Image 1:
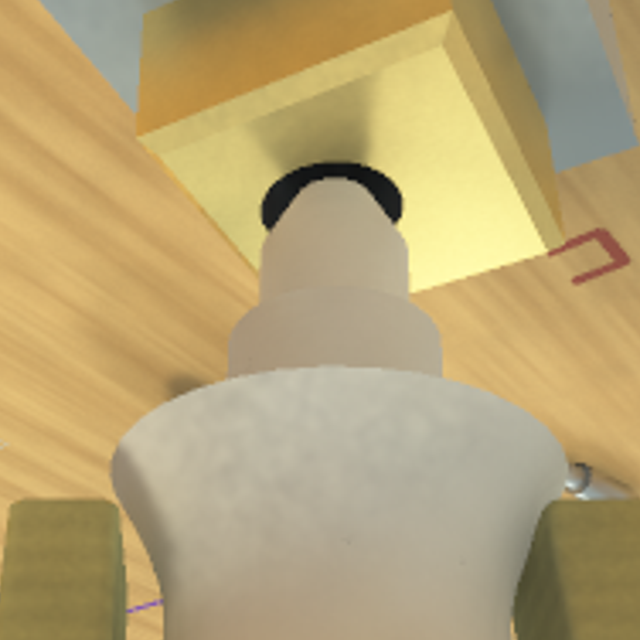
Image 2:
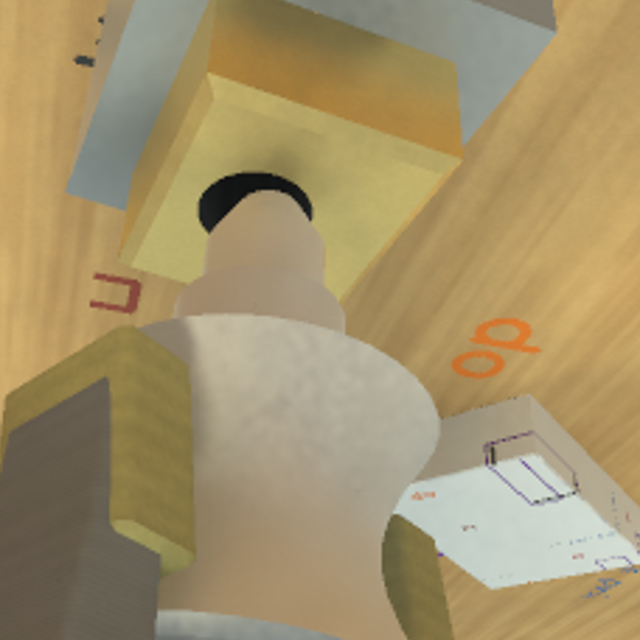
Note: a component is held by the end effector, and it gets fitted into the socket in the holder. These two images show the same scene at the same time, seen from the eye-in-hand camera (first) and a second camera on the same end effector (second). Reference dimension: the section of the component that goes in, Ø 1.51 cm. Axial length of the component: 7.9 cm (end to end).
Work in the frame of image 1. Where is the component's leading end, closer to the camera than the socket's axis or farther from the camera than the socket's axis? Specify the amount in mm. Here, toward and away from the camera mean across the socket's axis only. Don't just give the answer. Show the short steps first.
Image 1: tip at (333,204), socket at (331,210)
Image 2: tip at (269,212), socket at (254,213)
Let g be the gap along the axis, d the offset away from image 1's camera, and s the offset to the right in image 1
s ≈ 0.2 mm
In image 1 it looks -0.6 mm out along the axis: 0.77 g + 0.64 d = -0.6
In image 2 it looks 1.9 mm across the axis (right is positive): -0.68 d + 0.74 s = 1.9
Solving: g = 1.4 mm, d = -2.6 mm
So: 2.6 mm closer

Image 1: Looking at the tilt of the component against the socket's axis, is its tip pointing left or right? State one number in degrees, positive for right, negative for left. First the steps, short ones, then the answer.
Tip at (333,204)
30 mm back along its center line: (334,456)
If it were straight, that would be at (344,456)
The difference has a component of 10.0 px left
At about 10.86 px/mm, that's 10.0 / 10.86 = 0.9 mm
Its tail end leans asin(0.9 / 30) = 2° that way, so its tip points right
So: +2
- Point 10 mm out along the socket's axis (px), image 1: (334,286)
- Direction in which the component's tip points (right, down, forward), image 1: [0.05, -0.87, 0.49]
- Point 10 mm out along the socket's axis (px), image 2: (249,271)
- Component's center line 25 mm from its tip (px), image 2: (253,368)
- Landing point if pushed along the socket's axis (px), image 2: (269,205)
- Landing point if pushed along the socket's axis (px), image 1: (333,195)

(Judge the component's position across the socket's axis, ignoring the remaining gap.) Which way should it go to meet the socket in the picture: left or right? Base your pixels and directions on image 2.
Left

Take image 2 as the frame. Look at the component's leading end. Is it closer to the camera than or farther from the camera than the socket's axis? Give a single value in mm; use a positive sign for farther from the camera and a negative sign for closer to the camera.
-1.6

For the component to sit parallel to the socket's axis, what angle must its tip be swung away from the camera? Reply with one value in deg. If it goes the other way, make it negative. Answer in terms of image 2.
-1

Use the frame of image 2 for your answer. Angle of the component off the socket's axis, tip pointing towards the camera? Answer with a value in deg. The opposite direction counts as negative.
-1
